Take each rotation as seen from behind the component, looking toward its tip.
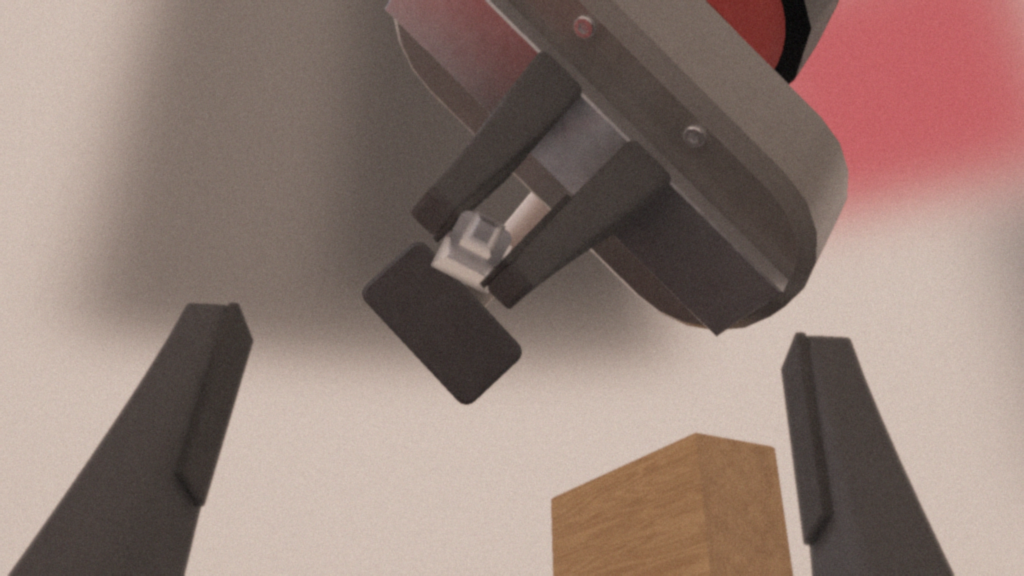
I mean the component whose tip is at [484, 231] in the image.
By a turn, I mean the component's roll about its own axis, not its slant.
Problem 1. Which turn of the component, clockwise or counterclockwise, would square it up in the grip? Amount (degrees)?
counterclockwise, 17°
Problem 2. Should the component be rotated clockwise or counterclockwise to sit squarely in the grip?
counterclockwise
